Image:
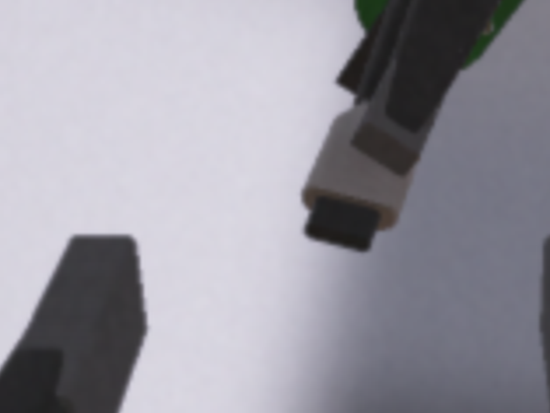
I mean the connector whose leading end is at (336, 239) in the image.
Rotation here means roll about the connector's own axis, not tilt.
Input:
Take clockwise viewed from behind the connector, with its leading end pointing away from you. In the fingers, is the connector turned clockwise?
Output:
Yes
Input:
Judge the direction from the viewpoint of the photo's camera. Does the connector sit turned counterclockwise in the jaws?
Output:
Yes
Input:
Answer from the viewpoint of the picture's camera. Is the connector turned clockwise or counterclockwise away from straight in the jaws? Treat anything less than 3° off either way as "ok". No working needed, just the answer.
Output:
Counterclockwise
